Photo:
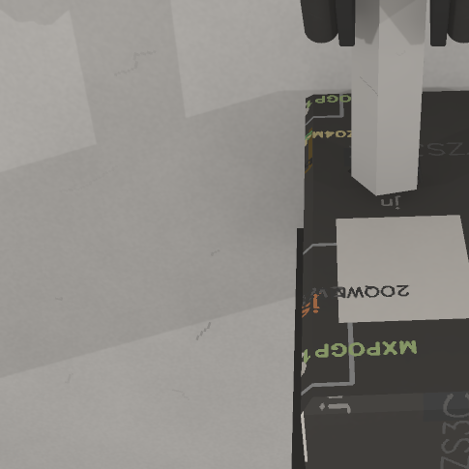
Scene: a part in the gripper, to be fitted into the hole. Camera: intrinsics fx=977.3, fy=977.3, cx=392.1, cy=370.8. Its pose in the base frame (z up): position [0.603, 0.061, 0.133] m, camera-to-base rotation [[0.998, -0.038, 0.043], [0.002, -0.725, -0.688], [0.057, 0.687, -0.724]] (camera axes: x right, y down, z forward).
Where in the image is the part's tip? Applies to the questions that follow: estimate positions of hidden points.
[387, 177]

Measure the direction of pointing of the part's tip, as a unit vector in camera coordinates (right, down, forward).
[-0.03, 0.73, 0.69]

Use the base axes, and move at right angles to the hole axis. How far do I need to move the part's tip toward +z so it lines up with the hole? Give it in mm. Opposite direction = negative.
-4

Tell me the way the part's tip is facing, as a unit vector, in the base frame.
[-0.03, -1.00, 0.00]

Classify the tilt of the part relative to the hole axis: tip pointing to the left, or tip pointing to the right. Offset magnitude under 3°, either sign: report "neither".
neither

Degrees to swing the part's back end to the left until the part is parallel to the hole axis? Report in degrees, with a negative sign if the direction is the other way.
+1

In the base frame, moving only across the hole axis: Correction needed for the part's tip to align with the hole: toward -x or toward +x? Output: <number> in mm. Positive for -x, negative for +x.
0

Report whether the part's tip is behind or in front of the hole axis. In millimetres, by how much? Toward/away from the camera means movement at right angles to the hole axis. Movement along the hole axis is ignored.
In front, 4 mm

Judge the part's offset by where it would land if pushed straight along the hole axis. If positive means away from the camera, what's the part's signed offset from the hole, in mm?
-4 mm

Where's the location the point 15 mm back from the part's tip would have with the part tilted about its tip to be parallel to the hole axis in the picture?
[387, 63]

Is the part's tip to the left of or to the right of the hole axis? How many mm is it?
0 mm

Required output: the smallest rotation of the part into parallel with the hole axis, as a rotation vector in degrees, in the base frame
[0, 0, 2]

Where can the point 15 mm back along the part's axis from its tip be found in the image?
[390, 63]

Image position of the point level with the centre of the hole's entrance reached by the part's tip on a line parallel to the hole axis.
[387, 185]

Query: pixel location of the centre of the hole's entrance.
[388, 170]
